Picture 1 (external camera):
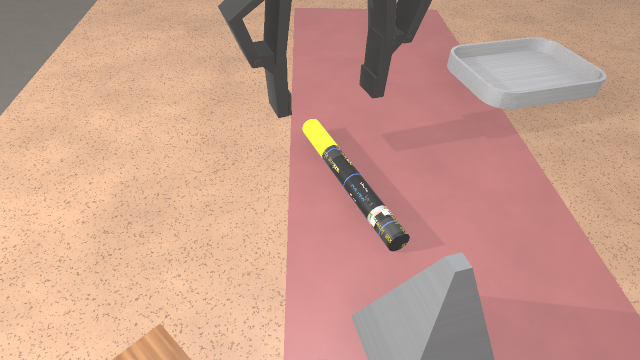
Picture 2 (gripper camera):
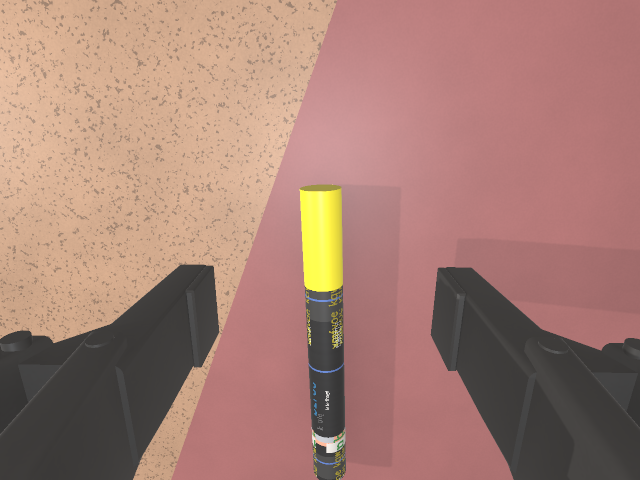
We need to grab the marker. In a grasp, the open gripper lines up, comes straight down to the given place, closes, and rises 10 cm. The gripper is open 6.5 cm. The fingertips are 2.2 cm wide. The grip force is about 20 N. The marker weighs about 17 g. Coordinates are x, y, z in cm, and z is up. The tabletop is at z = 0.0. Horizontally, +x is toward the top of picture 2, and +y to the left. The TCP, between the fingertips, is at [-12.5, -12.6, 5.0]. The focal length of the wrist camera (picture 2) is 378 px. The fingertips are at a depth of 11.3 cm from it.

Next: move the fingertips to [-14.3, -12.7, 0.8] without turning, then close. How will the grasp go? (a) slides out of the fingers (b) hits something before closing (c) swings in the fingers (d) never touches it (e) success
e
